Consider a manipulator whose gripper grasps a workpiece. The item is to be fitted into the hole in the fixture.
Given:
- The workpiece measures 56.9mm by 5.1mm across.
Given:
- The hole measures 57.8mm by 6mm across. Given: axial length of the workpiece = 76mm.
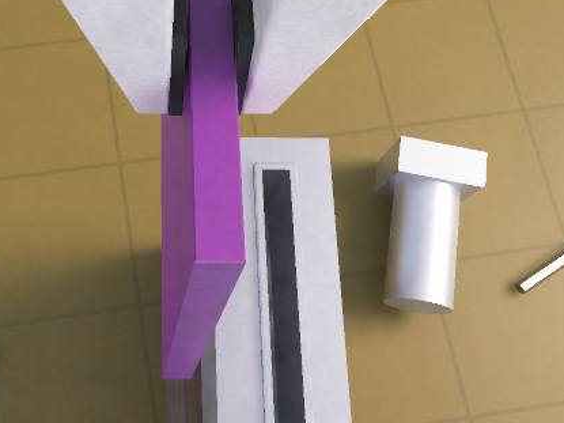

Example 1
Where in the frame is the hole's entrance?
(283, 307)
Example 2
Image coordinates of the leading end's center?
(174, 226)
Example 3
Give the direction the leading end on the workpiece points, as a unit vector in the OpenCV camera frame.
[-0.03, 0.45, 0.89]
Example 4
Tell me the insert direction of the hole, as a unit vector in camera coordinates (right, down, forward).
[-0.03, 0.37, 0.93]
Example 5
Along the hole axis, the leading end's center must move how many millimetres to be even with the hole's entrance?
Can't tell exactly when looking along the axis: about 4 to 23 mm. A side view would settle it.
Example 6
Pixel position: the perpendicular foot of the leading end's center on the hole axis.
(293, 299)
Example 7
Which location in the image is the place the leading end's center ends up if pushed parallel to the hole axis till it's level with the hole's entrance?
(171, 238)
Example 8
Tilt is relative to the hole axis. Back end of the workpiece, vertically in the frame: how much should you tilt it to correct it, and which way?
5°, down
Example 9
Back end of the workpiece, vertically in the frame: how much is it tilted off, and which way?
5°, up
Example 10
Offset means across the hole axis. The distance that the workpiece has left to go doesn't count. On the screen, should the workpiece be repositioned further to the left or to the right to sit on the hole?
It should be repositioned further to the right.
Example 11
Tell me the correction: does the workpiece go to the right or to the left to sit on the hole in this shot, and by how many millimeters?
To the right, 22.4 millimeters
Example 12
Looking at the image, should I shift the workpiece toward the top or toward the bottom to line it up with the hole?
Shift it toward the bottom of the image.
